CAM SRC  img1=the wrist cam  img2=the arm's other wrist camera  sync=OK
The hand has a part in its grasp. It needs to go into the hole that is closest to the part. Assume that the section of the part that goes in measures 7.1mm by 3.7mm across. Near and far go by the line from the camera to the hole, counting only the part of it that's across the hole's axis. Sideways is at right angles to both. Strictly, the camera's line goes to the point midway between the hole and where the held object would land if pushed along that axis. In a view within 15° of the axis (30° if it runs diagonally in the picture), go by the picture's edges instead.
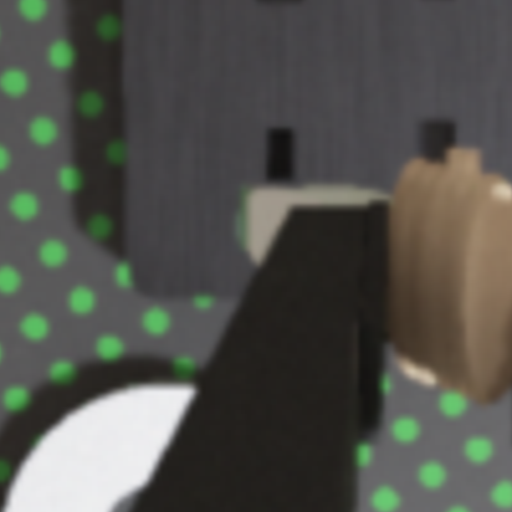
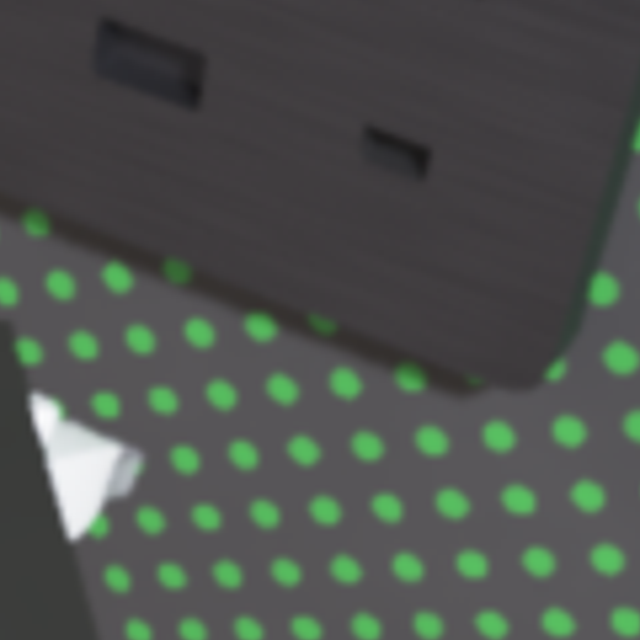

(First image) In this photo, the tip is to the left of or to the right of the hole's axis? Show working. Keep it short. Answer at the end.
Tip at (251, 214), hole at (279, 155)
Gap along the axis ≈ 64.4 mm
Pushed straight in, it lands at (299, 159)
Its miss has a component of 19.9 px to the right
Scale that way ≈ 6.96 px/mm
Offset = 19.9 / 6.96 = 2.9 mm
Answer: Right

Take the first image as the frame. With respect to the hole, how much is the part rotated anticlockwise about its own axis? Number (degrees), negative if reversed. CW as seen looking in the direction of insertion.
-1

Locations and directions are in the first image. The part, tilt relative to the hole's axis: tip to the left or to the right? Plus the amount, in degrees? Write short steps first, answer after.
Tip at (251, 214)
50 mm back along its center line: (457, 281)
If it were straight, that would be at (188, 287)
The difference has a component of 264.3 px to the right
At about 11.55 px/mm, that's 264.3 / 11.55 = 22.9 mm
Its tail end leans asin(22.9 / 50) = 27° that way, so its tip points to the left
Answer: 27° left
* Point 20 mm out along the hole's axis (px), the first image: (265, 169)
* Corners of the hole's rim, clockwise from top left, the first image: (265, 128), (294, 129), (294, 181), (265, 181)
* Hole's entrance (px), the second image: (394, 153)
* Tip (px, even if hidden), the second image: (104, 455)
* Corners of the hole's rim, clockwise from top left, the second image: (363, 123), (433, 148), (424, 183), (356, 158)
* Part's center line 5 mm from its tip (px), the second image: (82, 461)
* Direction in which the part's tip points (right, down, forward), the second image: [0.43, -0.12, 0.89]
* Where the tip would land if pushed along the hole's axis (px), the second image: (404, 131)
